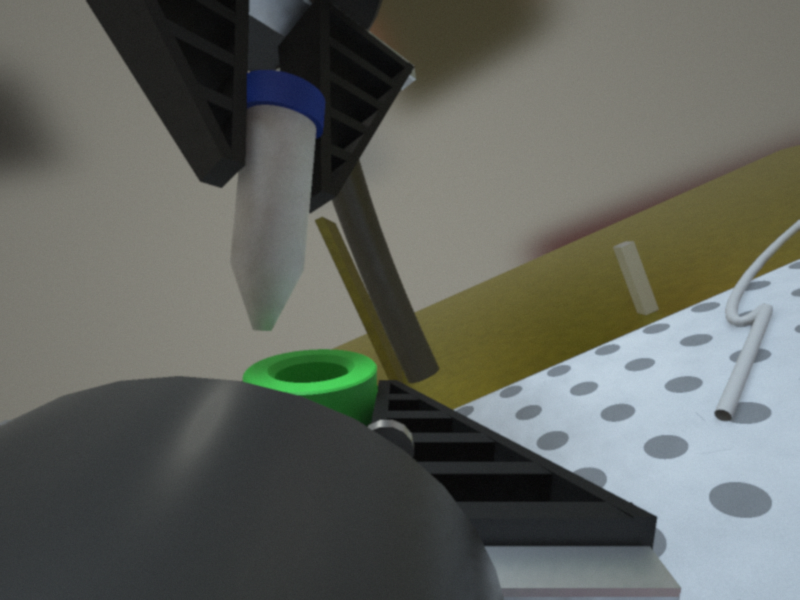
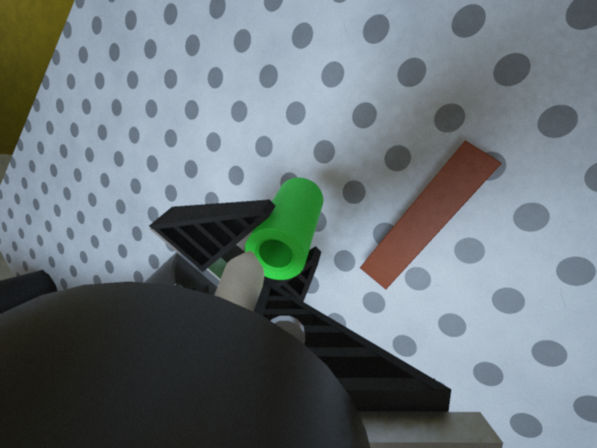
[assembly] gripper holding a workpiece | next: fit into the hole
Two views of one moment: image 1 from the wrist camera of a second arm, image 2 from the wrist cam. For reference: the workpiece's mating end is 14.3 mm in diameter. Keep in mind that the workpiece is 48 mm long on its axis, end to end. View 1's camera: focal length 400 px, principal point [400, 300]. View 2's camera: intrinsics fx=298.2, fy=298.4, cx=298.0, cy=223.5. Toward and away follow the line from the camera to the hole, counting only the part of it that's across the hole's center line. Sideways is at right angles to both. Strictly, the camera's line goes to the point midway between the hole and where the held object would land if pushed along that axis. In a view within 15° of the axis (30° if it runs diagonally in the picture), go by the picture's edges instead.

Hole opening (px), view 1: [312, 367]
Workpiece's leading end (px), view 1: [262, 330]
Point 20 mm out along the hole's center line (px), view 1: [308, 270]
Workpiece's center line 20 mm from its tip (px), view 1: [271, 231]
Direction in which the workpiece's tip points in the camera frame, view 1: [-0.07, 1.00, -0.06]
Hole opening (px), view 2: [274, 255]
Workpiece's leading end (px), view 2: [249, 254]
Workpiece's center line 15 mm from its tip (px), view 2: [243, 276]
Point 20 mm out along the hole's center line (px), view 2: [259, 288]
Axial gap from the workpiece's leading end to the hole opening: 8 mm
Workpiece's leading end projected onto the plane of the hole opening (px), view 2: [256, 243]
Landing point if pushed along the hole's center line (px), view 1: [264, 369]
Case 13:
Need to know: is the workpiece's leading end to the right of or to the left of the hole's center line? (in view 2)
Left
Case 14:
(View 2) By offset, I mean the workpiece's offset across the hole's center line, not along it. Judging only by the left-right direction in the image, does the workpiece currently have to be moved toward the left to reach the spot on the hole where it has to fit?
No
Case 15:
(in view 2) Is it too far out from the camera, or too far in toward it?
Too far in toward the camera, 2 mm.
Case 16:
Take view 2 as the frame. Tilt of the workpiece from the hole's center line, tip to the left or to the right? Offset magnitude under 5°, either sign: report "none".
Left
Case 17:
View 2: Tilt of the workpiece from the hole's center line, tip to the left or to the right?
Left
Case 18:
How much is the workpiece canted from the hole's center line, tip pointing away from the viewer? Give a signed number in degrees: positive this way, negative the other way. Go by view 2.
11
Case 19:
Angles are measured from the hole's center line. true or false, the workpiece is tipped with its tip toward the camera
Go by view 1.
true
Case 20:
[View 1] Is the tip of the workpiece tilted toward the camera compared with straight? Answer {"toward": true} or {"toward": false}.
{"toward": true}
